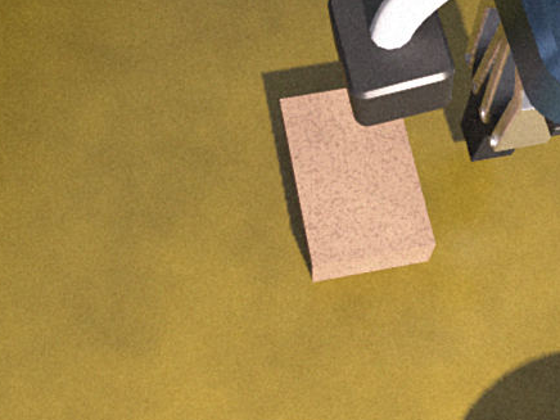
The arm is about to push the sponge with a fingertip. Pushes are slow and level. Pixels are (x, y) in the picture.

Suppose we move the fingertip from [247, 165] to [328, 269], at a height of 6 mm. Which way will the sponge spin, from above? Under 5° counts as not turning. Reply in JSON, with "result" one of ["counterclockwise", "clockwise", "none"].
{"result": "counterclockwise"}
